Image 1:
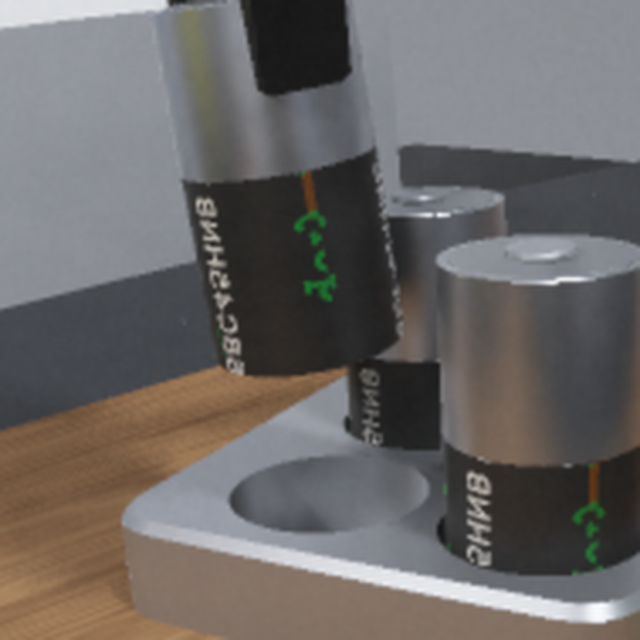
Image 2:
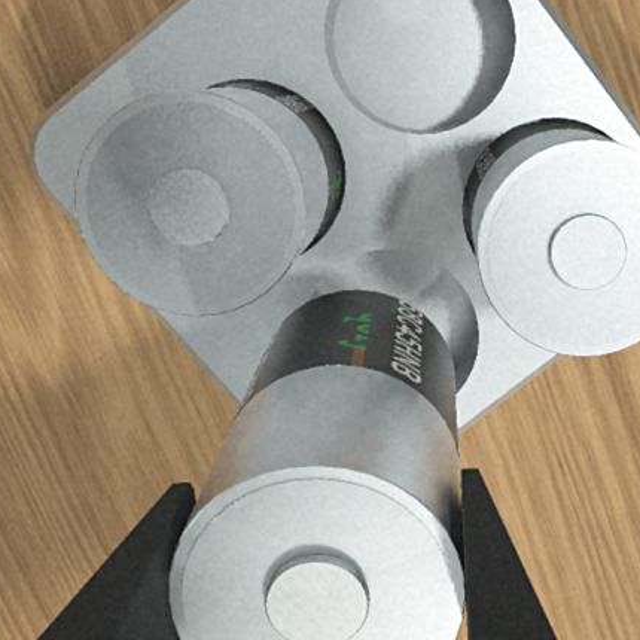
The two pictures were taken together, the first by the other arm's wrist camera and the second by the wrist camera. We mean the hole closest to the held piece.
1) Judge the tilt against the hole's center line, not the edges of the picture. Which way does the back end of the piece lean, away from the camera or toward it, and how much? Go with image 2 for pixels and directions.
Away from the camera, 5 degrees.

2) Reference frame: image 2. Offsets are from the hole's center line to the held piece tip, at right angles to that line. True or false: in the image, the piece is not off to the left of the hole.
False

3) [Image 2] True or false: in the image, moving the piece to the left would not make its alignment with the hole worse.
False

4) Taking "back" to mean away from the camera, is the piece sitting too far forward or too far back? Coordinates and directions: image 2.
too far back

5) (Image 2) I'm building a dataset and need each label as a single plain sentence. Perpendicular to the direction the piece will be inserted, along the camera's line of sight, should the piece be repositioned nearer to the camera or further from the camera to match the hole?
It should be repositioned nearer to the camera.

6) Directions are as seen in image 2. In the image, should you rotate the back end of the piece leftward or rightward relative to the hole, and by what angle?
Leftward, 2°
